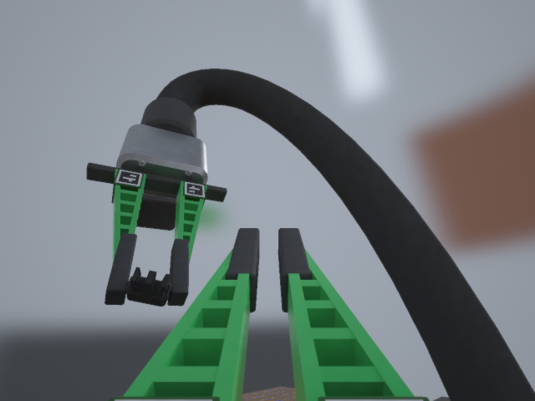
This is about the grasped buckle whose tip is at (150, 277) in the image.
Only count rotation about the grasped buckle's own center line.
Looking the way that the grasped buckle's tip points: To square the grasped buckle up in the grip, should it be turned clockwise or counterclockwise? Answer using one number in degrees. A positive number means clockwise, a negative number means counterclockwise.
11
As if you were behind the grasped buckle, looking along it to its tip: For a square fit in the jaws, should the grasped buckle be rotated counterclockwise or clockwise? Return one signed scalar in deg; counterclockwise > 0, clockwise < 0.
-11
